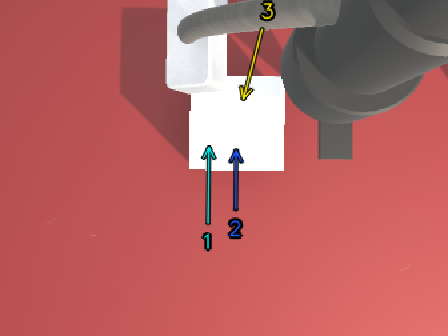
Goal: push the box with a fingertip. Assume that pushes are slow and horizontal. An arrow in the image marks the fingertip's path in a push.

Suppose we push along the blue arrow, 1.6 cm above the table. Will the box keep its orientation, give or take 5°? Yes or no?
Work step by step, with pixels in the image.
The push goes from (235, 209) to (236, 150).
In the image, it goes mostly up.
The center of mass is at (236, 125).
The push's line passes through the center of mass.
Pushing up, through the center of mass, slides it with almost no turn.
Answer: Yes
